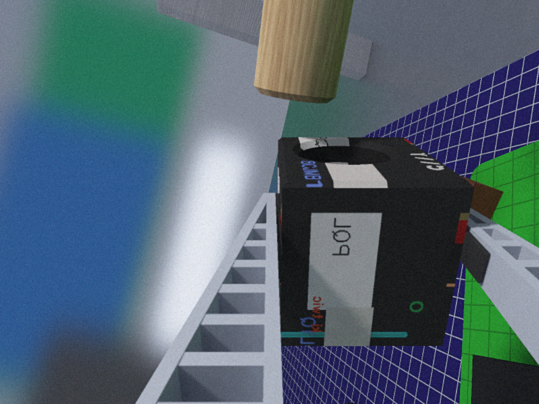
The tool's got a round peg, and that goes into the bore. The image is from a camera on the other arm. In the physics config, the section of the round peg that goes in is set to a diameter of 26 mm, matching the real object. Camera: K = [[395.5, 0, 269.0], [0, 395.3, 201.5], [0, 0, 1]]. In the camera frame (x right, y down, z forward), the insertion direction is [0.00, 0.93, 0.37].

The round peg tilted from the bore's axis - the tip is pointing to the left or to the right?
left

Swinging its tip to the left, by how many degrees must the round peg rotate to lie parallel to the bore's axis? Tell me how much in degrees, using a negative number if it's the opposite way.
-7

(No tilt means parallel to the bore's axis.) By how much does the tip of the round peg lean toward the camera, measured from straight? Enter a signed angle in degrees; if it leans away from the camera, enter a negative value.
2°

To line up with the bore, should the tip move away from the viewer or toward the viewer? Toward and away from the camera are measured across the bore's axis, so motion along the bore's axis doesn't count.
toward

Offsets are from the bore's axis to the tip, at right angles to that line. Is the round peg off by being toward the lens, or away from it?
Away from the lens, 17 mm.

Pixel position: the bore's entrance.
[344, 150]

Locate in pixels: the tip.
[293, 97]

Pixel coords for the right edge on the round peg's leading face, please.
[328, 102]

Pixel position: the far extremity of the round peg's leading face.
[295, 94]

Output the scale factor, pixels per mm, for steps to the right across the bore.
3.6

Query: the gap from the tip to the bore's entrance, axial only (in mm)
13 mm

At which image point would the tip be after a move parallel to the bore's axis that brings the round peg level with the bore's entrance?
[292, 136]
